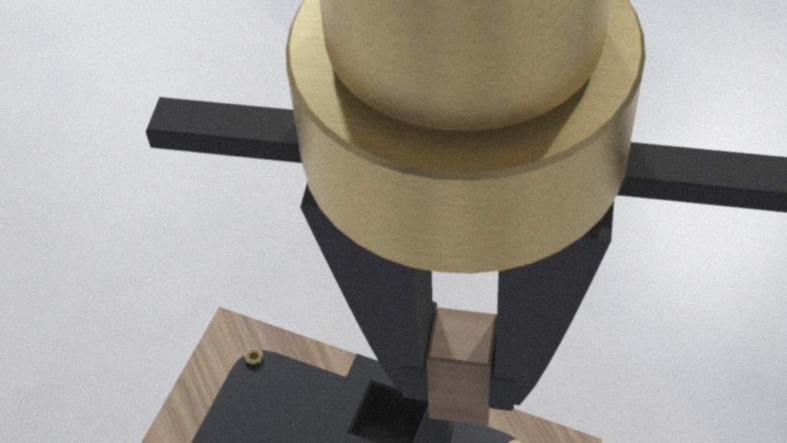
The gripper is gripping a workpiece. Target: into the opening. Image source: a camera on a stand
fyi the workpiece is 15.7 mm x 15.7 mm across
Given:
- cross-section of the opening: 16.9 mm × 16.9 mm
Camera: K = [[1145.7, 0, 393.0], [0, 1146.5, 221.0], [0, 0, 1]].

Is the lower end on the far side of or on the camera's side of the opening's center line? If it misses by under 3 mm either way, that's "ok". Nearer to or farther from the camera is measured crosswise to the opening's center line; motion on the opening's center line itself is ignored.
far side

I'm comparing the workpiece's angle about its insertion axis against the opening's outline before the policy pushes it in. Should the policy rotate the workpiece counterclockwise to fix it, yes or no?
No.

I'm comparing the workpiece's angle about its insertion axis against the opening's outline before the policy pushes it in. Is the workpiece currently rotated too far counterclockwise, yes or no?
Yes.

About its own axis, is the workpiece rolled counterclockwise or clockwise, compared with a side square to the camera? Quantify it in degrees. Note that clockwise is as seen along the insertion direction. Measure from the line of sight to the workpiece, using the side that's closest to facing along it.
clockwise, 7 degrees

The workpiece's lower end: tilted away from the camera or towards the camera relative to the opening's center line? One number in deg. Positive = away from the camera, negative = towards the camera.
+3

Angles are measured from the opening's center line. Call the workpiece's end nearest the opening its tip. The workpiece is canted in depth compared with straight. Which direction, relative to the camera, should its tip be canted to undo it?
Toward the camera

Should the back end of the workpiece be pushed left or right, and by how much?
Right, 6°

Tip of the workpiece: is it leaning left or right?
Right.
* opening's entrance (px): [389, 416]
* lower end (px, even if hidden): [462, 397]
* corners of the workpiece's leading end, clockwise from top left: [440, 371], [491, 377], [485, 424], [432, 417]
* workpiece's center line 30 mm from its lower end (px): [462, 339]
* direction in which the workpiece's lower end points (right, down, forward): [0.05, 0.60, 0.80]
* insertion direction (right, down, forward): [-0.06, 0.64, 0.77]
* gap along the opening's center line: 8 mm
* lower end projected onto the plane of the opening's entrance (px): [459, 413]
